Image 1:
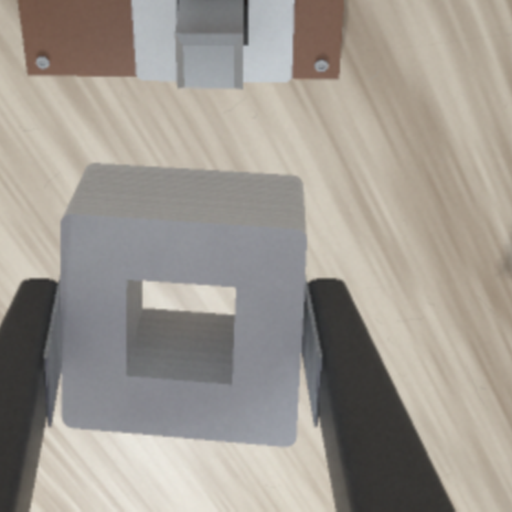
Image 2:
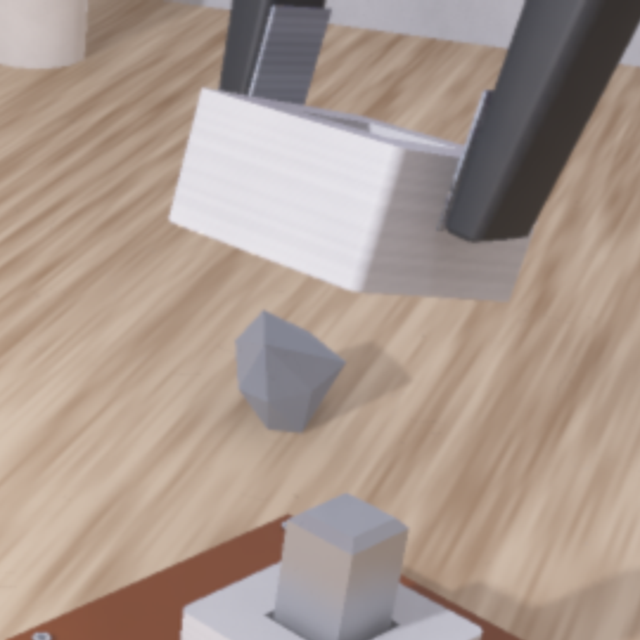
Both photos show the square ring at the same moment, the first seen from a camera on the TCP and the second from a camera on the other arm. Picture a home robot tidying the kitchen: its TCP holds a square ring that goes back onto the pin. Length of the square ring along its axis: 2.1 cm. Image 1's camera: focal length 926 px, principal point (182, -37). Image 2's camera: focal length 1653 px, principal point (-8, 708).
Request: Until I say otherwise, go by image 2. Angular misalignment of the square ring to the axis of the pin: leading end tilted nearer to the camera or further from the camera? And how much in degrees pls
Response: Nearer, 14°

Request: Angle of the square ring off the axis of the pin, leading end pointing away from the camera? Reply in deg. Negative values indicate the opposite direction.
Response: -14

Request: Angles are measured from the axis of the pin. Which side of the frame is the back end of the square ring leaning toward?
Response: Right

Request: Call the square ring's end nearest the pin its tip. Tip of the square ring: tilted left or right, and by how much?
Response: Left by 8°

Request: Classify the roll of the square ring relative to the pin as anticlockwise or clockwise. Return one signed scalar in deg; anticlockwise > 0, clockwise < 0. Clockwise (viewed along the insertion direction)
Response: -2

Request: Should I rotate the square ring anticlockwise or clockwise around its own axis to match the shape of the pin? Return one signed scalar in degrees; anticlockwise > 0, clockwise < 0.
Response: +2

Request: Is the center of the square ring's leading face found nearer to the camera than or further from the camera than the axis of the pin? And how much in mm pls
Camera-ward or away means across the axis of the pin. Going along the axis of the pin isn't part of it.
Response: Nearer, 8.6 mm

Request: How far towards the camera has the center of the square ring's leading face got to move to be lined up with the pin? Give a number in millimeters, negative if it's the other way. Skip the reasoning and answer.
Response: -8.6
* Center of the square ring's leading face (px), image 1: (190, 268)
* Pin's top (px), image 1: (208, 66)
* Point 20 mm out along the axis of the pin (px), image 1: (205, 119)
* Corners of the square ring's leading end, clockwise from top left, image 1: (84, 161), (304, 175), (293, 371), (85, 354)
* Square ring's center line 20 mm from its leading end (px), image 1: (180, 329)
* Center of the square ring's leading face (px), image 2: (338, 261)
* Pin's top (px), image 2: (349, 514)
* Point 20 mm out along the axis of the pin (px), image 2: (366, 416)
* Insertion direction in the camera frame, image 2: [-0.02, 0.80, 0.60]
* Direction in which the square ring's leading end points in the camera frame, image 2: [-0.21, 0.88, 0.42]
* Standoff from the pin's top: 51.0 mm
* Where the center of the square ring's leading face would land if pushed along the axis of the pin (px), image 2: (298, 531)
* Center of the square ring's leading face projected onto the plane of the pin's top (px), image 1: (202, 108)
